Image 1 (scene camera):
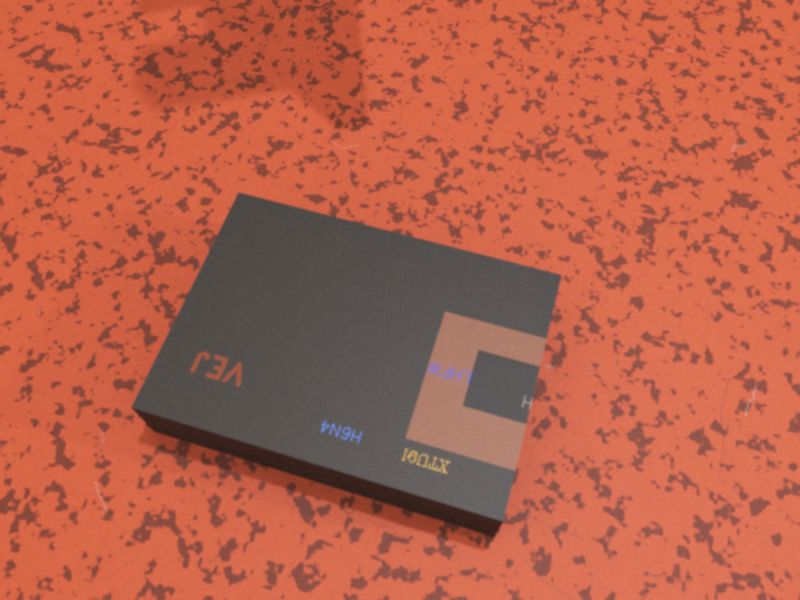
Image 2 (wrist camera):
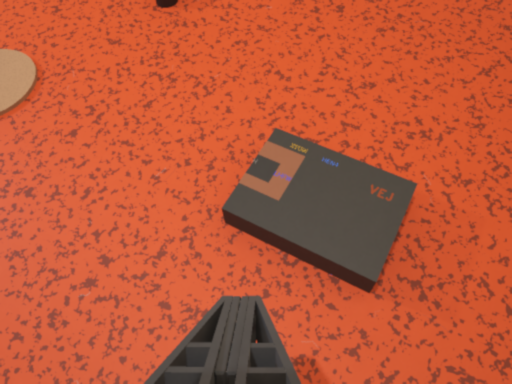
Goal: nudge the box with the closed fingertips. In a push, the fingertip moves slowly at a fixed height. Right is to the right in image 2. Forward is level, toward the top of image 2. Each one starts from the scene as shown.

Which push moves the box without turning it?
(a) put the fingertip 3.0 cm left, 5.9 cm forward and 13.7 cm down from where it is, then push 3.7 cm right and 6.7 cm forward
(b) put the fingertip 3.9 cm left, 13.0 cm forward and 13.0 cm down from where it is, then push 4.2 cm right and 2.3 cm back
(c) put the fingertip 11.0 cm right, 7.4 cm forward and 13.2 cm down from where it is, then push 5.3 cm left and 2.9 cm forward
(c)

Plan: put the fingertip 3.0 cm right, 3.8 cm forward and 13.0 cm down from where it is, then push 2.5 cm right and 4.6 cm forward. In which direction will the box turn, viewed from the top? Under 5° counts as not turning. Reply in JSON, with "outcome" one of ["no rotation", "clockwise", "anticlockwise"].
{"outcome": "anticlockwise"}

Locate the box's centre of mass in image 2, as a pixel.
[318, 203]

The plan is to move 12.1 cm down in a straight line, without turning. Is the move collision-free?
Yes

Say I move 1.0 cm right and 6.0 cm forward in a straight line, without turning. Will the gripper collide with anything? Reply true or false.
false

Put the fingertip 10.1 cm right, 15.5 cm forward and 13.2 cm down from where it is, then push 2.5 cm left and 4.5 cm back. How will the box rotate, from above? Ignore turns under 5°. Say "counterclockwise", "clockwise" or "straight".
clockwise
